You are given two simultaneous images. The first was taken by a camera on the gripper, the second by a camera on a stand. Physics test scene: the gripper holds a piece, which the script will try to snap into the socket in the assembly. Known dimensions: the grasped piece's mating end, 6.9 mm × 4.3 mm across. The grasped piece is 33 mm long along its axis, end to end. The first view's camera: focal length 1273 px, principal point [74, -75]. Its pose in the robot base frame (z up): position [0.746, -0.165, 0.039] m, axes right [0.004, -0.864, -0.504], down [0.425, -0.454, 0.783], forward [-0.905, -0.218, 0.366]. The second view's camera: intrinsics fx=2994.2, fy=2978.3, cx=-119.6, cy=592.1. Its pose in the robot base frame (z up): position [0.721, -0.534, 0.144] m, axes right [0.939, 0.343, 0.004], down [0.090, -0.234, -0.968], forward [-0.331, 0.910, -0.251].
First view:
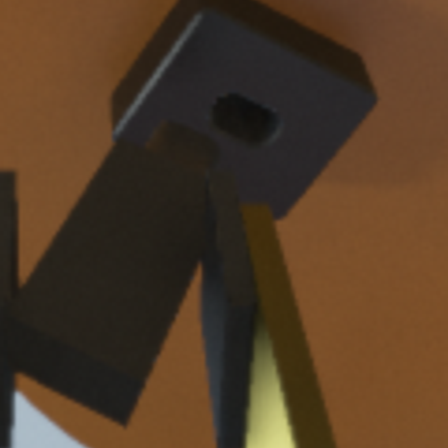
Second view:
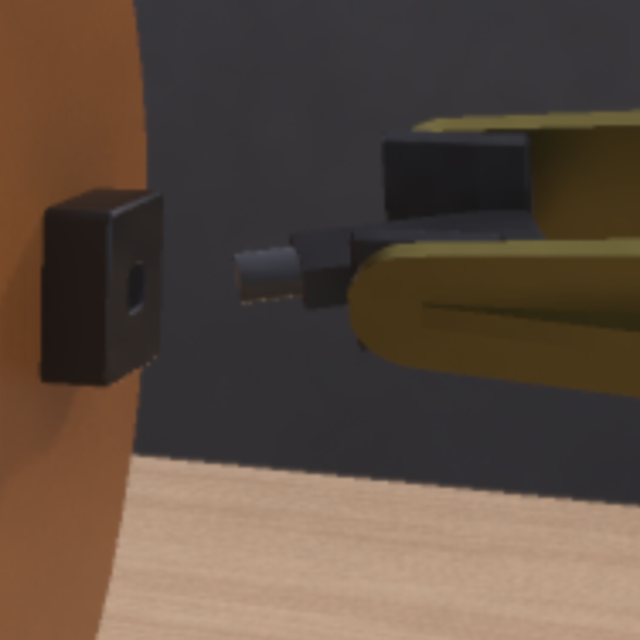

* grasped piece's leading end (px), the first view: [186, 146]
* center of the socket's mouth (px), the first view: [244, 120]
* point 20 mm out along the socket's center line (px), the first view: [272, 247]
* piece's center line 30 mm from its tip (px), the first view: [79, 345]
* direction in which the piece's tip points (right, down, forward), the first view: [0.35, -0.35, 0.87]
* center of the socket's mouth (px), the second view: [137, 287]
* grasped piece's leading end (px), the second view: [238, 278]
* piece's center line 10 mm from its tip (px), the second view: [328, 267]
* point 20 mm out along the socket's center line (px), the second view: [317, 298]
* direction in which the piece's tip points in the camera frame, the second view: [-0.99, 0.12, 0.04]
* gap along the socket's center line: 9.4 mm
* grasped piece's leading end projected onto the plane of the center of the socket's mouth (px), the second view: [155, 274]
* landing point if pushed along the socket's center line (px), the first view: [179, 92]
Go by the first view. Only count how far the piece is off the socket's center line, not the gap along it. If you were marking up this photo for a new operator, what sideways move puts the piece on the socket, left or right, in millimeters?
Right, 6.1 mm
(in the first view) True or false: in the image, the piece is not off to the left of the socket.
False
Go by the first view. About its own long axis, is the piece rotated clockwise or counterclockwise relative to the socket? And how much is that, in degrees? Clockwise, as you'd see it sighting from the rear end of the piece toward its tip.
counterclockwise, 15°
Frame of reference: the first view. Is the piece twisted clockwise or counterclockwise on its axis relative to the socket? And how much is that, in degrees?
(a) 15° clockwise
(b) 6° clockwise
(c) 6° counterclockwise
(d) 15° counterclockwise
d
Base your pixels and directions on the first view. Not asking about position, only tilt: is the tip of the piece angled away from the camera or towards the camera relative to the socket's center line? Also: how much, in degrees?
away, 8°
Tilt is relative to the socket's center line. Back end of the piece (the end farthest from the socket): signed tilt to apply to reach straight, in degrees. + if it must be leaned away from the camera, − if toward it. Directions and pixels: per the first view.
8°
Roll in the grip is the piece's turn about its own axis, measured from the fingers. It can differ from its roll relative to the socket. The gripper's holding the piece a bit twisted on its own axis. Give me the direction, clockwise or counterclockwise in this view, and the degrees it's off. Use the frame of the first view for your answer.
Clockwise, 16°
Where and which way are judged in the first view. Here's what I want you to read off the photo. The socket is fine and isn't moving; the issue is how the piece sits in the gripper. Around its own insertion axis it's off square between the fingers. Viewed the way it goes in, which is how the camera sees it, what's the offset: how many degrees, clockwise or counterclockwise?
16 degrees clockwise
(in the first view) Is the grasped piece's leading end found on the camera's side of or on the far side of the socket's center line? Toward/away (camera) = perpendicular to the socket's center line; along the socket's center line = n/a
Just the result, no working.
camera's side
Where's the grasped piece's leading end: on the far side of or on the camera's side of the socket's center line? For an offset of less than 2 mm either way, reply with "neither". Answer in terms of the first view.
camera's side
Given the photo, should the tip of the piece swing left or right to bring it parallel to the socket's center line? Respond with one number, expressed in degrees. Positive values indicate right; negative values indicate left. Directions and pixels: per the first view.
-19
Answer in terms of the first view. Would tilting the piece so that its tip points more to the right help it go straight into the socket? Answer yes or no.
no
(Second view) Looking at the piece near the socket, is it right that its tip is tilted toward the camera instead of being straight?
Yes
